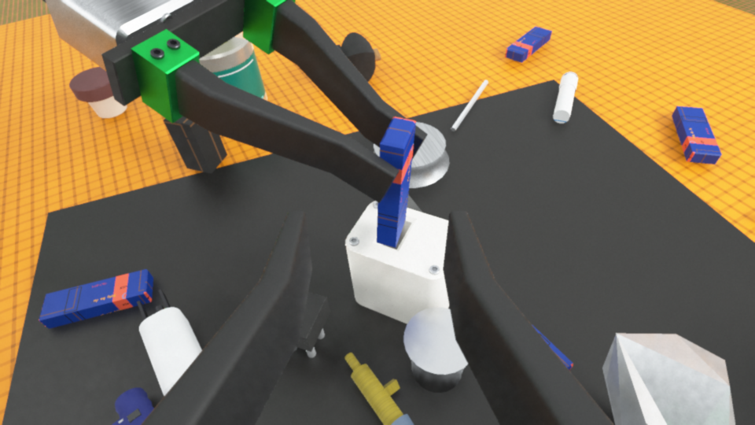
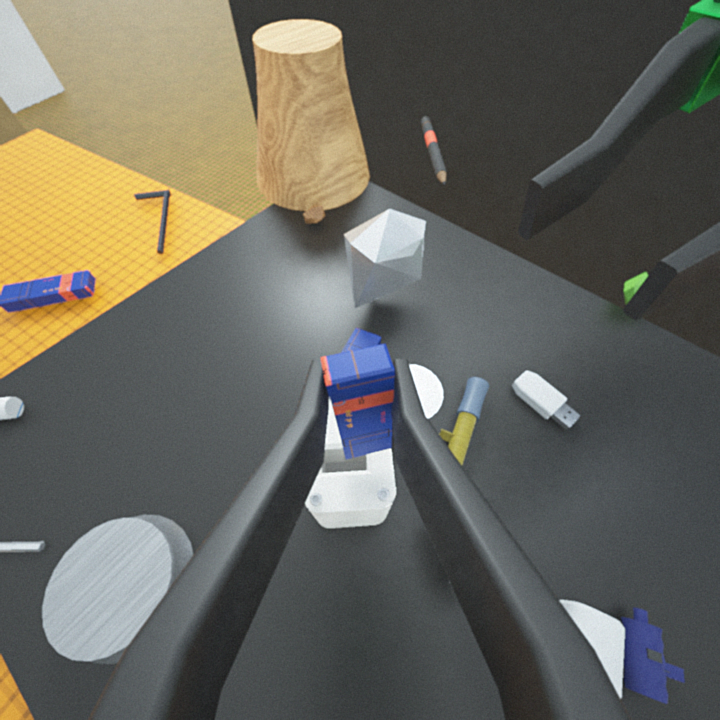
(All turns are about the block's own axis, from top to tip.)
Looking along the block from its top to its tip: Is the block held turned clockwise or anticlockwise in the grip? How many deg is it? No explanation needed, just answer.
anticlockwise, 13°
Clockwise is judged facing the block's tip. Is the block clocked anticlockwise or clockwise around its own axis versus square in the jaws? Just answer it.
clockwise
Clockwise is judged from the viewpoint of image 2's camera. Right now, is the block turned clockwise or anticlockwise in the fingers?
anticlockwise
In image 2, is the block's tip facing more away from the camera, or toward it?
away
